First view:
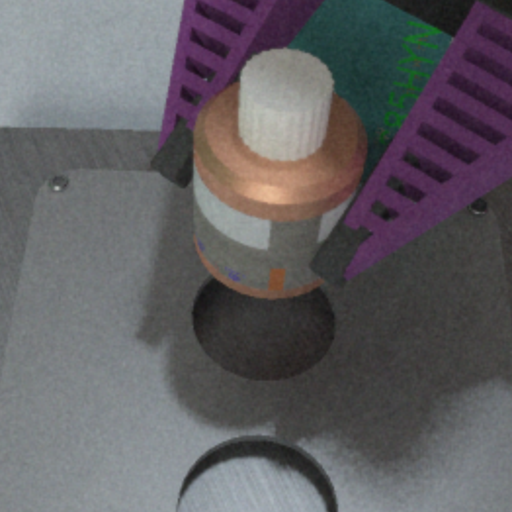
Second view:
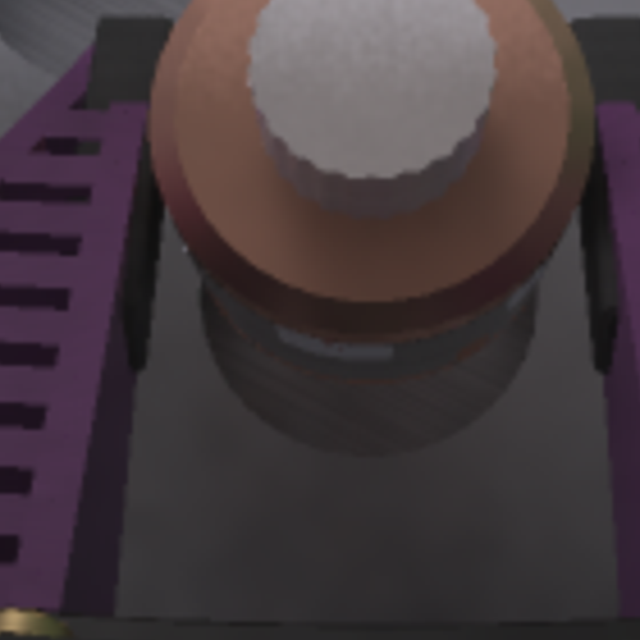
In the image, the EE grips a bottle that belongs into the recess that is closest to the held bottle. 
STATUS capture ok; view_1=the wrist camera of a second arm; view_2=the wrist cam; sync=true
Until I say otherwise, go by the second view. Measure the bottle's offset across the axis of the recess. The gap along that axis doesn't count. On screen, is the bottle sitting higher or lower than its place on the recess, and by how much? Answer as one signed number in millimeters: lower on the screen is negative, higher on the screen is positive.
+2 mm
